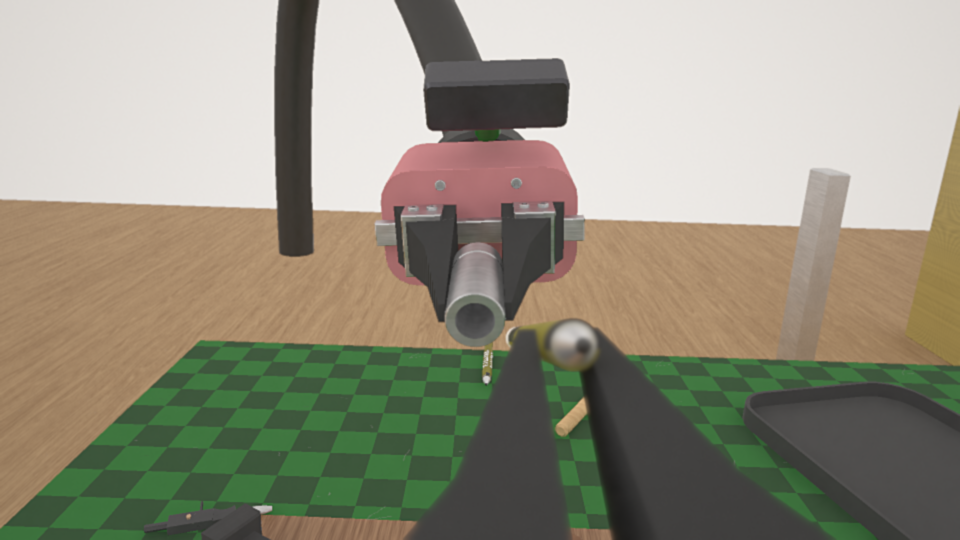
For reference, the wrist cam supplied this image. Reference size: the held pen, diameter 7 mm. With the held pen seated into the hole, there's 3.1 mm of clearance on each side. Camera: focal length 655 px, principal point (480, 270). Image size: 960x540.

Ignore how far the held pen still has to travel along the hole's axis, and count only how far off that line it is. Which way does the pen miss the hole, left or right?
right
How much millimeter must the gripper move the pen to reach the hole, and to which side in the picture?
13 mm to the left
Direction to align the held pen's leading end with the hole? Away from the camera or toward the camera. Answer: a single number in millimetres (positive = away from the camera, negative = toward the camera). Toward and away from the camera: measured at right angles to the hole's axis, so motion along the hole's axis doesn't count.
0
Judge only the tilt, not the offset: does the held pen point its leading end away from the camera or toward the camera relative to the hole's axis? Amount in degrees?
27° away
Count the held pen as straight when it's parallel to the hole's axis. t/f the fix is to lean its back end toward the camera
false
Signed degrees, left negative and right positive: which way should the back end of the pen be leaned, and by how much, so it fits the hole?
-2°
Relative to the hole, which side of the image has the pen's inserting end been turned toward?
Left
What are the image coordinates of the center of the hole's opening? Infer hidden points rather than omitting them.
(474, 321)
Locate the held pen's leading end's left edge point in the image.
(508, 338)
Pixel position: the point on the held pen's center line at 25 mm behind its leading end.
(523, 339)
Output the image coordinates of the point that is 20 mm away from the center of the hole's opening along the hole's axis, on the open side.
(473, 350)
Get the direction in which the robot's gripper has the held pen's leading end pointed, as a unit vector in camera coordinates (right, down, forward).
[-0.01, 0.10, 1.00]
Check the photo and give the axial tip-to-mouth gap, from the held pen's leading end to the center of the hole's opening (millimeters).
13
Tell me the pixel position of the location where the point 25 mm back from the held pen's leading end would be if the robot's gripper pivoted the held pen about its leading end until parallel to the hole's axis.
(520, 381)
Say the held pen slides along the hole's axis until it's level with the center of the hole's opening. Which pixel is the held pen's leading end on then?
(515, 319)
